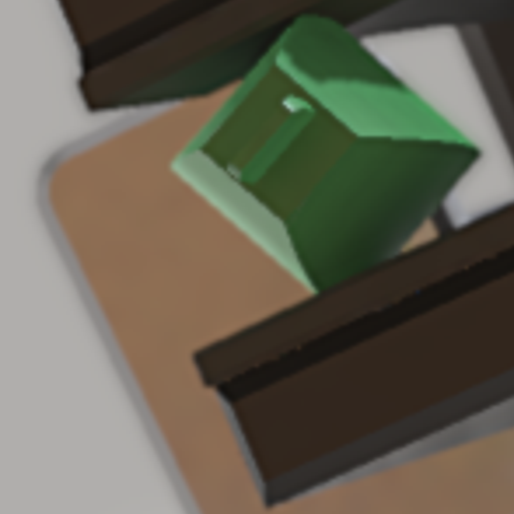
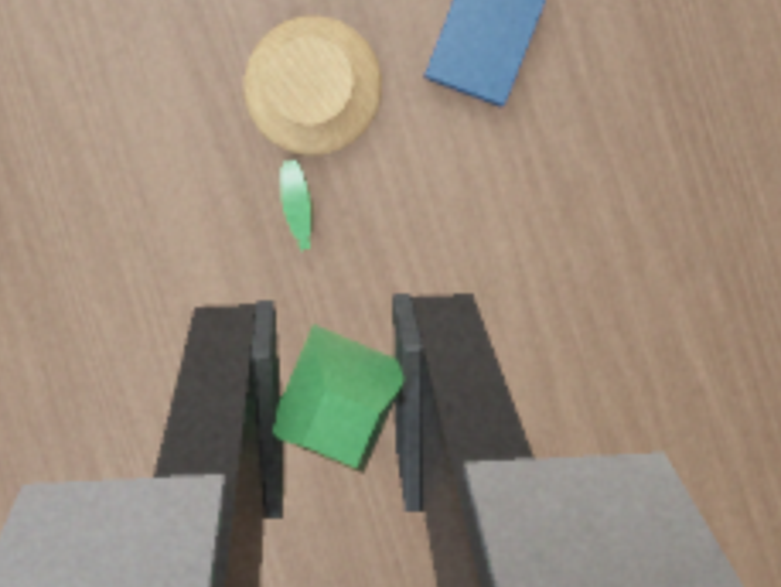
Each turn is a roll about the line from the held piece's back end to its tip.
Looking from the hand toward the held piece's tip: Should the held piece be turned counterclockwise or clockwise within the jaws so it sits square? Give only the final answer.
Counterclockwise
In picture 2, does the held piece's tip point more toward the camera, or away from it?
Away
